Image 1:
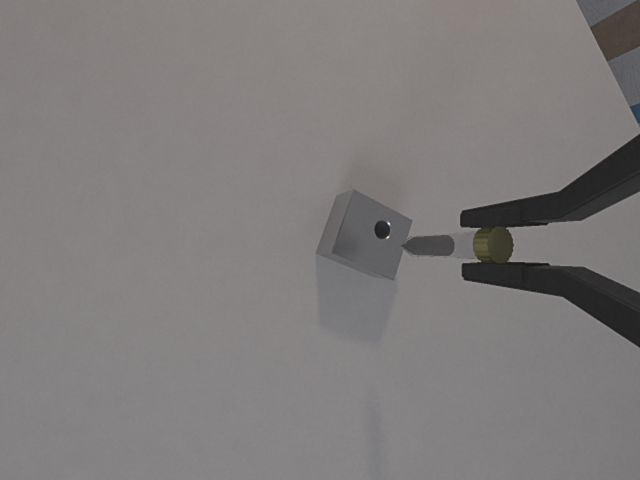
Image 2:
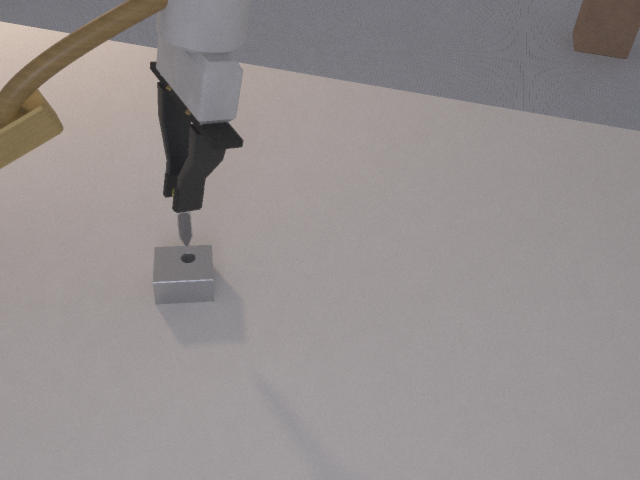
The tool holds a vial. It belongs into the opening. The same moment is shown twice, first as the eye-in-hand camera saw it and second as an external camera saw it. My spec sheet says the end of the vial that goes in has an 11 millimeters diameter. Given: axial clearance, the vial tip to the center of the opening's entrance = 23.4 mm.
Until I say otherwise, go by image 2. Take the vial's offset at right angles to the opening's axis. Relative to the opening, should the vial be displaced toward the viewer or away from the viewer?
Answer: Away from the viewer
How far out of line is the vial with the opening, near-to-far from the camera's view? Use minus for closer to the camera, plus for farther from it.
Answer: -11 mm
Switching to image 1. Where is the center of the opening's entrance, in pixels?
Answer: (383, 229)
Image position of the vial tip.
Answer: (402, 246)
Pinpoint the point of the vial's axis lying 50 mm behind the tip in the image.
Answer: (487, 244)
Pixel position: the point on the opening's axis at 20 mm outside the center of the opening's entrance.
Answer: (403, 227)
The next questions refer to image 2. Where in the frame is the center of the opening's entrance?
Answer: (188, 257)
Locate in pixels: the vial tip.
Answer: (186, 245)
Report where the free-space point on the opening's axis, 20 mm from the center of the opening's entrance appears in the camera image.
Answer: (186, 239)
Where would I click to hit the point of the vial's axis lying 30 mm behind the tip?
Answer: (184, 217)
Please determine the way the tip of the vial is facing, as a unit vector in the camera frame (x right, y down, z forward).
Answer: [-0.05, 0.74, 0.67]
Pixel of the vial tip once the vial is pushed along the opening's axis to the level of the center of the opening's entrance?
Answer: (188, 267)
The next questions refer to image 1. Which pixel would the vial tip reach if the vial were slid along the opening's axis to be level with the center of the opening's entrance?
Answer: (377, 246)
